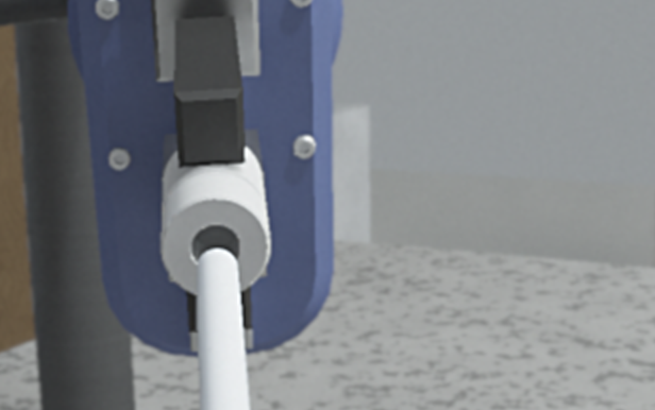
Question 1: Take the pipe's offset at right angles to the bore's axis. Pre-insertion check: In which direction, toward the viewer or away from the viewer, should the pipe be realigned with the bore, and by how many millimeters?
Away from the viewer, 7.0 mm
